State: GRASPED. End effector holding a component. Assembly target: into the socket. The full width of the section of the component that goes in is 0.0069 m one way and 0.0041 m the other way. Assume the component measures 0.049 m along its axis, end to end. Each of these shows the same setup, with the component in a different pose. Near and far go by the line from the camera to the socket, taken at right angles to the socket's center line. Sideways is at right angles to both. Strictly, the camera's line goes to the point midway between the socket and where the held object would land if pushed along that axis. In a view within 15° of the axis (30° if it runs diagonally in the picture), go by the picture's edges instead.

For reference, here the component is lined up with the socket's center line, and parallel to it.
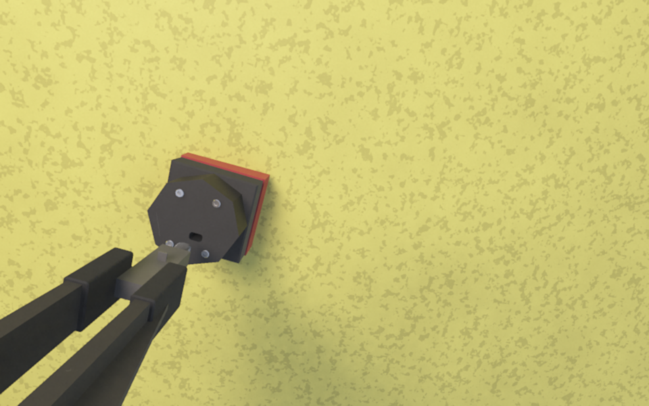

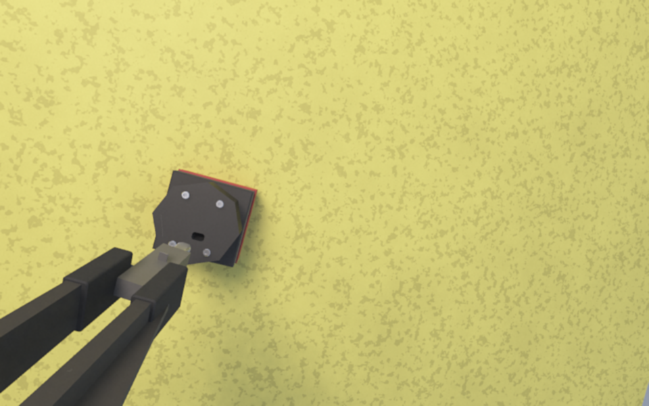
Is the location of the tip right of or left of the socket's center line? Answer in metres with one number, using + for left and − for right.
0.000

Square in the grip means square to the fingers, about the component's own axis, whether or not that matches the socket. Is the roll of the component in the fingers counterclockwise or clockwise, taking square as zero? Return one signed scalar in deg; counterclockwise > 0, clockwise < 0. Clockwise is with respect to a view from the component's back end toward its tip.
-4.0

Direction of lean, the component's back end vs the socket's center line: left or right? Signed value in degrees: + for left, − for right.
9.1

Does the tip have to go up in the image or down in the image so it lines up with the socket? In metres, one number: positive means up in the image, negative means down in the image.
0.000

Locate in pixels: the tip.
(185, 245)

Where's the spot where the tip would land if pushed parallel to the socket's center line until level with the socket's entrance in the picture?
(198, 236)

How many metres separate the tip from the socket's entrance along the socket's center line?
0.028 m

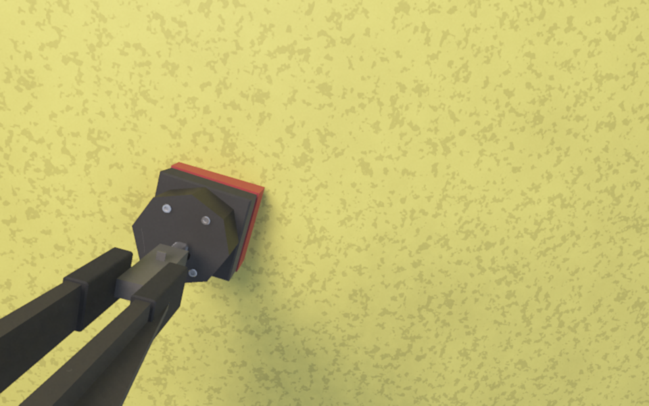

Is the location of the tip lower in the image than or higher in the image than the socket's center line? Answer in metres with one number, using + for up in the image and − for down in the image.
0.004

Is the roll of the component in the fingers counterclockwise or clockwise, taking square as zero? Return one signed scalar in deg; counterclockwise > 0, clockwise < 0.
0.0

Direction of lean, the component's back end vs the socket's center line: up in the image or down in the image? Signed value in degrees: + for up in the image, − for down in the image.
-1.6

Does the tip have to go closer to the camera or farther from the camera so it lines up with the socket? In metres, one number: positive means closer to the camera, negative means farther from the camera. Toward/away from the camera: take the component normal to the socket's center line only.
-0.004

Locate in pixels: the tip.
(182, 245)

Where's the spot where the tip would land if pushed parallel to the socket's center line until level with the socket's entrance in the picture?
(183, 244)

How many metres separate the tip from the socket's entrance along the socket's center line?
0.000 m

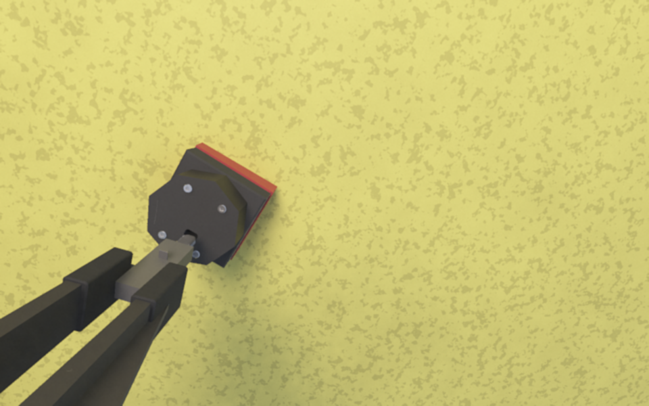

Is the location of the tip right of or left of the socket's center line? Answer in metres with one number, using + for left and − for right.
-0.003

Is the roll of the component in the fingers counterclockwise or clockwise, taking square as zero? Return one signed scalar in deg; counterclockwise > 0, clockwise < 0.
0.2

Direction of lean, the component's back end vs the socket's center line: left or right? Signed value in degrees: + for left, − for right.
4.5

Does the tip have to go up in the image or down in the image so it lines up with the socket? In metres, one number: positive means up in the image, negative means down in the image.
-0.001

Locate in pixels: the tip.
(190, 237)

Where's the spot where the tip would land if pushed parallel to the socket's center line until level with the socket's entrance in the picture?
(196, 232)

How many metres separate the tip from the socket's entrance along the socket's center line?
0.008 m
